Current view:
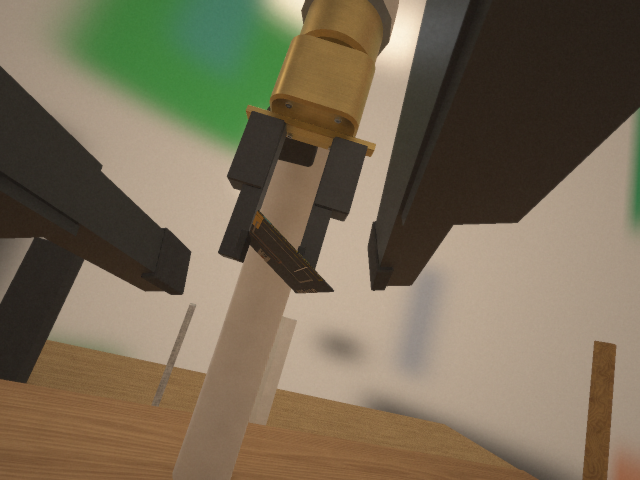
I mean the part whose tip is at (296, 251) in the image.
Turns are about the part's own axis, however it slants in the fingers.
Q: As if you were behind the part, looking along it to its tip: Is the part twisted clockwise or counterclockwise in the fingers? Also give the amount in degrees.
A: 28° counterclockwise

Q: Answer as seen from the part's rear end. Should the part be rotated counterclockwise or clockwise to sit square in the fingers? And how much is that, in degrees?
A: 28° clockwise
